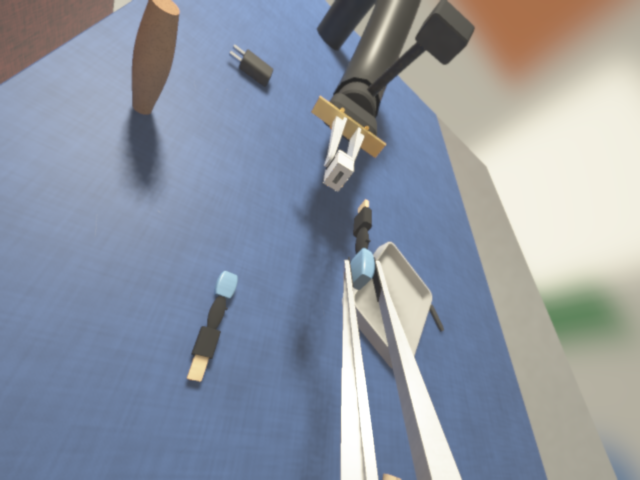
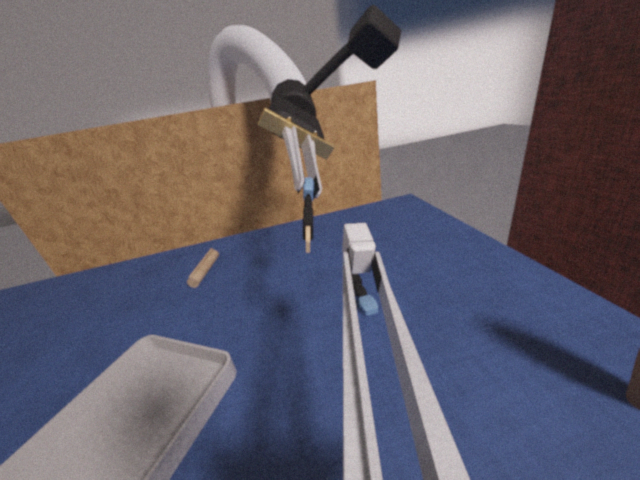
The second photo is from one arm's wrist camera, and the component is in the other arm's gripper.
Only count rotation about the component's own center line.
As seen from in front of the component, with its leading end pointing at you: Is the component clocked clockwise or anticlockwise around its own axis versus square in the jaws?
Anticlockwise
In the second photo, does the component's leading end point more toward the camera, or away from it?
Toward
